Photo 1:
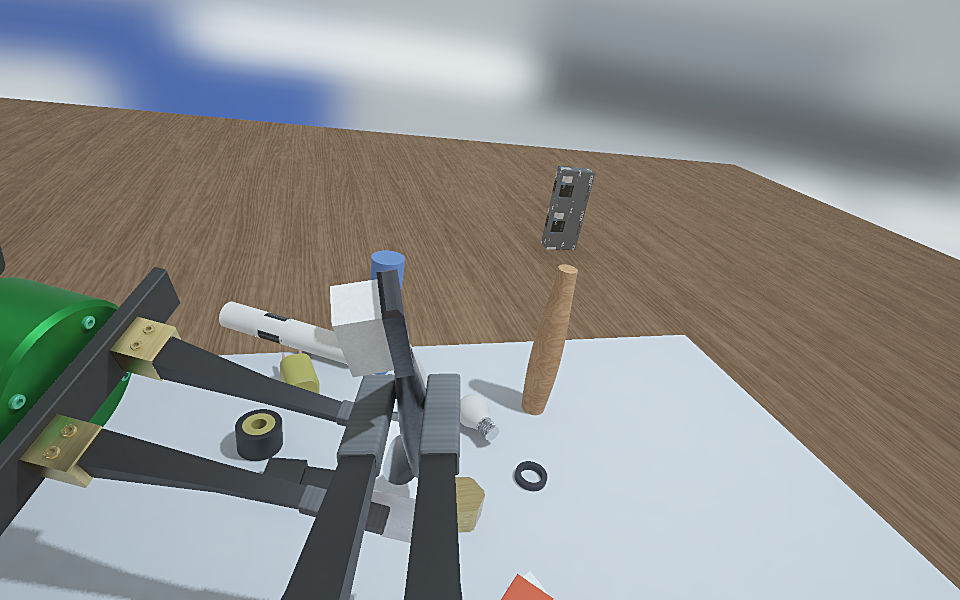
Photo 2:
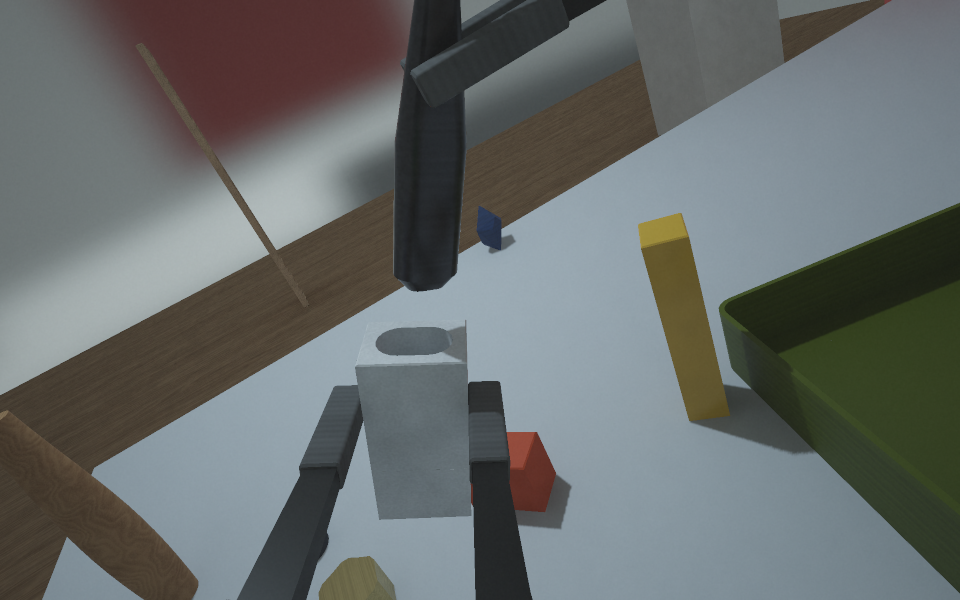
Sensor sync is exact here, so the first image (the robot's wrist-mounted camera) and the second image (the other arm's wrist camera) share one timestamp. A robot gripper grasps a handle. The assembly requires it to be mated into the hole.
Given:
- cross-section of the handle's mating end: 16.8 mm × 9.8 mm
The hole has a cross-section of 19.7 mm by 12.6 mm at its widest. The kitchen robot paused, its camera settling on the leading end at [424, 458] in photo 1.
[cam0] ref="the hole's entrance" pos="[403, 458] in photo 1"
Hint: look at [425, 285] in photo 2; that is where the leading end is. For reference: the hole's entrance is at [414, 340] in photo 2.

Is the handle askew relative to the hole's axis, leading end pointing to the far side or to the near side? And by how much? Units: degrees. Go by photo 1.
5.3 degrees to the far side
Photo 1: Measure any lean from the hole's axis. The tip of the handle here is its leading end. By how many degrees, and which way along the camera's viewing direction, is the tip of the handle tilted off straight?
5.3° away from the camera
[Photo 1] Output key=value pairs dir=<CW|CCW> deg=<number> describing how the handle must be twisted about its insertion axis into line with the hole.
dir=CW deg=23.6
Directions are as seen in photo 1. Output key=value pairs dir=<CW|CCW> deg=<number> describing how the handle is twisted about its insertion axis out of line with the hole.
dir=CCW deg=23.6
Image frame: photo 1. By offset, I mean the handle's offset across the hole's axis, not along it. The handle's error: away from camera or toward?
Toward the camera.
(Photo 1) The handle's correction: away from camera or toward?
Away from the camera.
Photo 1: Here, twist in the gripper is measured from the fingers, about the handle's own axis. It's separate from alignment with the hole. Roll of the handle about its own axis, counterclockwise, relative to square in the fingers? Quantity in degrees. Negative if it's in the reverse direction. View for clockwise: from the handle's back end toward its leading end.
+10.8
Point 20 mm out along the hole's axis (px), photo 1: [399, 433]
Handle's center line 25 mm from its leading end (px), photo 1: [418, 431]
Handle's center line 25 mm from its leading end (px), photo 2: [429, 193]
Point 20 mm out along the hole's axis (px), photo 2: [408, 271]
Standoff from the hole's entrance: 11.2 mm
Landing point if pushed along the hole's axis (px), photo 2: [427, 321]
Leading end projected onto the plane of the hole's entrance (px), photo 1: [425, 470]
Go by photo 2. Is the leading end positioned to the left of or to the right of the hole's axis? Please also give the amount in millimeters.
3.9 mm right
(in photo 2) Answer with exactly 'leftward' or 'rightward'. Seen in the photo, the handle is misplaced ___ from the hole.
rightward
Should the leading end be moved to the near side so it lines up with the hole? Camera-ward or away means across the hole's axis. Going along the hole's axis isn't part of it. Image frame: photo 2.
Yes
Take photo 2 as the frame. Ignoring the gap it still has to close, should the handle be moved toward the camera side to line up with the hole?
Yes
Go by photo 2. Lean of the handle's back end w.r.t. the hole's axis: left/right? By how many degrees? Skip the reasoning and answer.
5.7 degrees right
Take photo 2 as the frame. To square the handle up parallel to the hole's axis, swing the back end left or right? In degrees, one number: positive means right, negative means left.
-5.7
